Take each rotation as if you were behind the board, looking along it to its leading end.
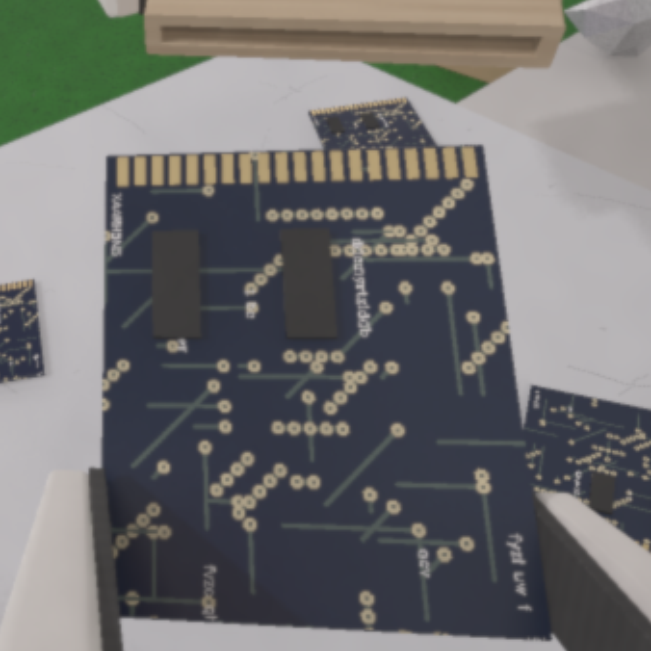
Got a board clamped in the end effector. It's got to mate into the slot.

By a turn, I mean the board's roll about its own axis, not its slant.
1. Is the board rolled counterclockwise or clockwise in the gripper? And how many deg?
10 deg counterclockwise

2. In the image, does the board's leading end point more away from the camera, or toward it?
Away
